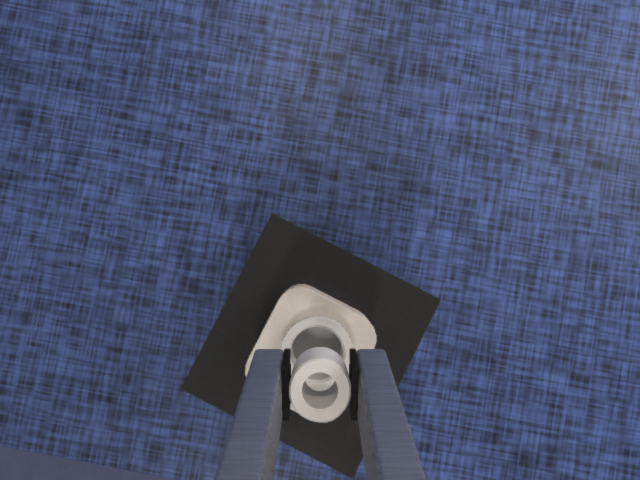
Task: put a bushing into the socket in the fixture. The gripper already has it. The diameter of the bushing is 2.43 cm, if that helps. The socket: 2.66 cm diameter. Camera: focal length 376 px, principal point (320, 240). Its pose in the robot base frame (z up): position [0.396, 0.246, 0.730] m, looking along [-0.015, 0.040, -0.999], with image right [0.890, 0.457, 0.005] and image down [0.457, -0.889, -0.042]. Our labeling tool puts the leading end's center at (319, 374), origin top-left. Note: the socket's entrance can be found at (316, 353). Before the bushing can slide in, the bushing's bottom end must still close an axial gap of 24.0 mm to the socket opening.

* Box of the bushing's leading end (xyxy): [292, 346, 347, 403]
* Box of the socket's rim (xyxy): [290, 327, 343, 380]
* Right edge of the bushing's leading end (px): (347, 374)
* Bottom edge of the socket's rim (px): (316, 380)
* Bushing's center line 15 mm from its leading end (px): (320, 386)
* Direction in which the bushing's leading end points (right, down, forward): [0.00, 0.05, 1.00]
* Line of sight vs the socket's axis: 14.4 degrees
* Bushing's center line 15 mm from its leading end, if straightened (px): (320, 386)
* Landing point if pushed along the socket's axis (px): (319, 359)

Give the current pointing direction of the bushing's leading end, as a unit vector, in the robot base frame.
[0.01, -0.01, -1.00]

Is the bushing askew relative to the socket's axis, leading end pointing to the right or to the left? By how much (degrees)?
Right, 0.2 degrees

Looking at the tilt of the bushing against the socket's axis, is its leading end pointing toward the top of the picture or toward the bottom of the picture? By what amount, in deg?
Down, 0.5 degrees

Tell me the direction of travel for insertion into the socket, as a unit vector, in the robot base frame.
[0.00, 0.00, -1.00]

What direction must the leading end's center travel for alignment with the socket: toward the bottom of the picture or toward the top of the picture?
Up

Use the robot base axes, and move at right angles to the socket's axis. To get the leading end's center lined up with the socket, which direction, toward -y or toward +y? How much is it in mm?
+y, 2 mm
